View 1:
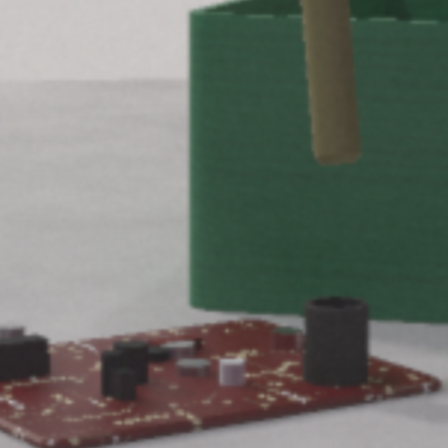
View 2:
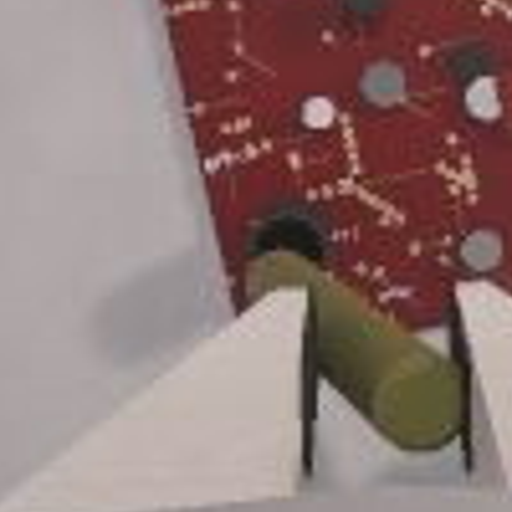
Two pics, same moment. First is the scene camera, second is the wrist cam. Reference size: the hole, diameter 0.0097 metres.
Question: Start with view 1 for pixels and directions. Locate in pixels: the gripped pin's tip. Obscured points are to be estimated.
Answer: [338, 162]
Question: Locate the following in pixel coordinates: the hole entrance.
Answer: [336, 302]
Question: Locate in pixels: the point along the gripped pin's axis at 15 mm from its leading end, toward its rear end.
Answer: [331, 80]
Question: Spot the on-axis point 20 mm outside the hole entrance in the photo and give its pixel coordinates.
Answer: [338, 194]
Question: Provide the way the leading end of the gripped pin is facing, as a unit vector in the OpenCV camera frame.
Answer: [0.08, 1.00, -0.02]
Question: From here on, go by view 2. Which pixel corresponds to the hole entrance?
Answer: [288, 252]
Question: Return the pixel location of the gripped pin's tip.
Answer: [278, 282]
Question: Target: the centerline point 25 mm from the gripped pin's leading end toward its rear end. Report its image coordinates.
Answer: [322, 319]
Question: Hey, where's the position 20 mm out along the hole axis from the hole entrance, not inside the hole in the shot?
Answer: [280, 275]
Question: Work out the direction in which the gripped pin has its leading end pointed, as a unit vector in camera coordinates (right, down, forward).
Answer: [-0.24, -0.14, 0.96]
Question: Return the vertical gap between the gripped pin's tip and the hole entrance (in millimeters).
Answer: 26
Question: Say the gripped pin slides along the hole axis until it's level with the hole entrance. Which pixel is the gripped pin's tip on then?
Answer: [289, 252]
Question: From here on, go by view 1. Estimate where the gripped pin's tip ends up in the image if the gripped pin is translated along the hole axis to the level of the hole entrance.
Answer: [336, 302]
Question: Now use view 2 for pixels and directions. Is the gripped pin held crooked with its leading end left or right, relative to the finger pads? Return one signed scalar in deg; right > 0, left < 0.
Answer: -14
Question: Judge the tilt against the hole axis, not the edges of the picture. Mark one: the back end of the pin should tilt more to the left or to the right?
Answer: left
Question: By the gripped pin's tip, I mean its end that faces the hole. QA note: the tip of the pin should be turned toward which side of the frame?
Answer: Right
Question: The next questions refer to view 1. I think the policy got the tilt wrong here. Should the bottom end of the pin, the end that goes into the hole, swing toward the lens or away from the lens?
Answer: away
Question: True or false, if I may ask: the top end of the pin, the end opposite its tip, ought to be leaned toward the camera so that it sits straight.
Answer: True
